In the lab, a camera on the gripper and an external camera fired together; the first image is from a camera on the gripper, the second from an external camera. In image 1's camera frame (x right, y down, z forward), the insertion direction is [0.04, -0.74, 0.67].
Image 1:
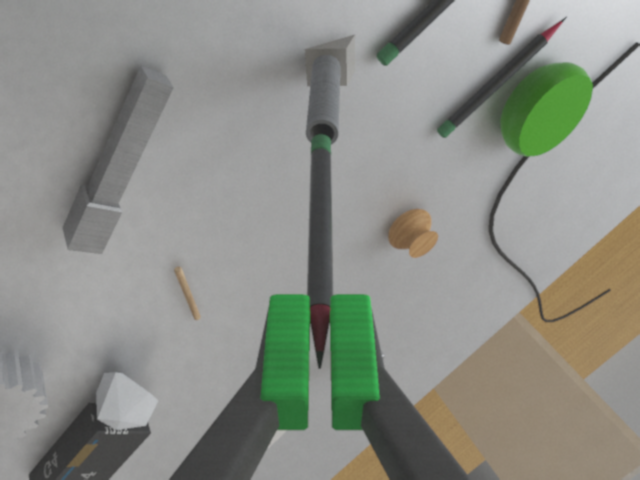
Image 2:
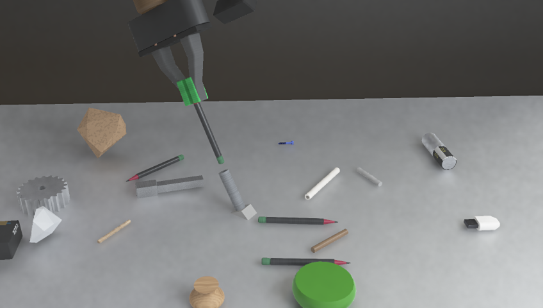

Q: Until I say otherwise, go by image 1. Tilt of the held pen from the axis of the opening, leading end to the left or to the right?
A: left

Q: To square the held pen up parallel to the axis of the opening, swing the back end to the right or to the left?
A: left

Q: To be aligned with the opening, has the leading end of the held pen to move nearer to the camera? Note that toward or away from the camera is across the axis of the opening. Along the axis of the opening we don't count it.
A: no

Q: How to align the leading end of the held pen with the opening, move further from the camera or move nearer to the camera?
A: further

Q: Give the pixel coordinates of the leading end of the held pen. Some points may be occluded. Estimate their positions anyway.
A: (320, 141)

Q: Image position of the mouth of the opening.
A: (322, 133)

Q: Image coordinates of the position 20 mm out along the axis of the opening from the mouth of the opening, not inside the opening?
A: (319, 168)

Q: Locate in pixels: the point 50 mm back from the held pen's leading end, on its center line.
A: (320, 245)

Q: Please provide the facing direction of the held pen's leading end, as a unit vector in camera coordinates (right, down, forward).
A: [0.00, -0.73, 0.68]

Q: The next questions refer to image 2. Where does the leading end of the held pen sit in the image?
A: (221, 163)

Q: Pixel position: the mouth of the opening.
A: (223, 171)

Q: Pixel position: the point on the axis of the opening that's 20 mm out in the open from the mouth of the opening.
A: (216, 155)

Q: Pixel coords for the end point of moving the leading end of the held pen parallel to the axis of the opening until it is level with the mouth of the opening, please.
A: (225, 170)

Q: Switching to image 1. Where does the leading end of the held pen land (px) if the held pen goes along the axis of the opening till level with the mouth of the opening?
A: (321, 126)
